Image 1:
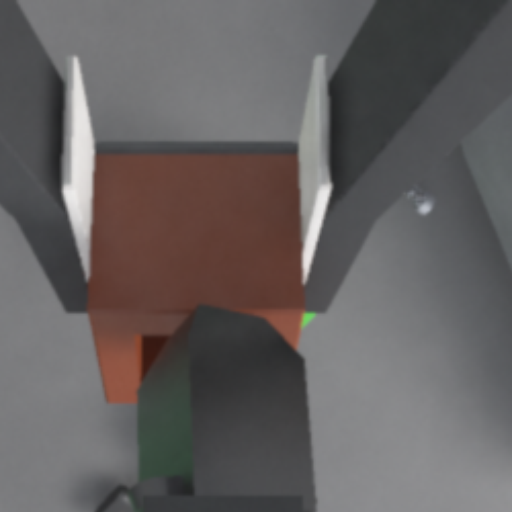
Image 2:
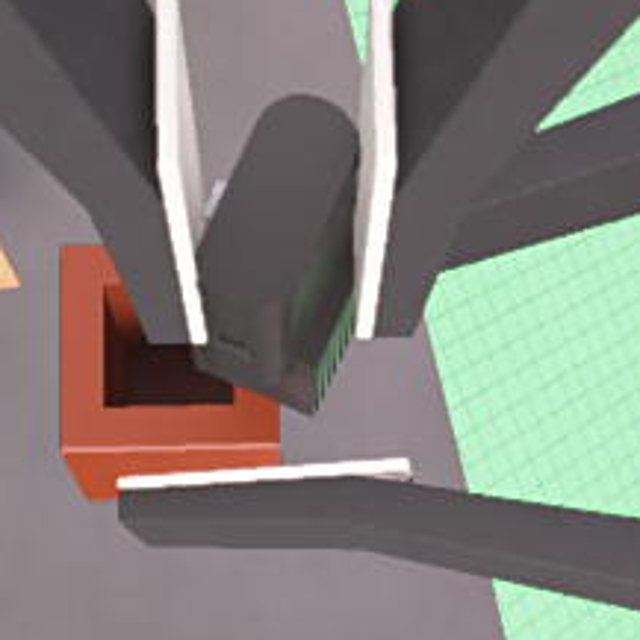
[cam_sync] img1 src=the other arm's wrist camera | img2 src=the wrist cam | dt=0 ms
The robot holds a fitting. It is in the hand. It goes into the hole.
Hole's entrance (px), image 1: [196, 362]
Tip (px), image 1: [216, 326]
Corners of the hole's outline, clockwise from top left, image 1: [134, 334], [258, 334], [251, 388], [140, 388]
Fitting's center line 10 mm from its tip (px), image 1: [220, 408]
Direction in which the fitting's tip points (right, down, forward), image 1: [-0.04, -0.95, 0.31]
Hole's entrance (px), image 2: [168, 344]
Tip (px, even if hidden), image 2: [281, 353]
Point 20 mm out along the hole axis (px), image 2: [151, 272]
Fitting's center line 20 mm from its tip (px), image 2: [280, 289]
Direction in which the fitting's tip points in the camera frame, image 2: [0.00, 0.12, 0.99]
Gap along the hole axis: 2 mm
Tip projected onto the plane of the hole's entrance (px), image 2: [282, 360]
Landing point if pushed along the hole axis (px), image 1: [216, 310]
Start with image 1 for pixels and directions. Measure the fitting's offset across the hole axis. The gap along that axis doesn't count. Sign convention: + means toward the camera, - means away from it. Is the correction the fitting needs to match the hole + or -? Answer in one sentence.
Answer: The correction is -.
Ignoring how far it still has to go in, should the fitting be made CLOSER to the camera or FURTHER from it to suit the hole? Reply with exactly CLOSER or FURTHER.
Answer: FURTHER
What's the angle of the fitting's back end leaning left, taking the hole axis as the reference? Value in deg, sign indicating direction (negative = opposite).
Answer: -2.1
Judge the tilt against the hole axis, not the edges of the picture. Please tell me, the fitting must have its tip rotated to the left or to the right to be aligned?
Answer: To the right.
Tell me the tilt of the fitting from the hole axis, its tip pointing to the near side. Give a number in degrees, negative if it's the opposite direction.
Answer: 0.0
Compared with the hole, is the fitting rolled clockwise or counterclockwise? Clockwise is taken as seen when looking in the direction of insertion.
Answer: Clockwise
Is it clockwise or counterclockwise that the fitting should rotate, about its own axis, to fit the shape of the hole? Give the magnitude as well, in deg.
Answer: Counterclockwise, 25.4°
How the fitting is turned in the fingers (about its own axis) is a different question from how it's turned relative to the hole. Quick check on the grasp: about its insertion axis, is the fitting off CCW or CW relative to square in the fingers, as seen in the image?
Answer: CW
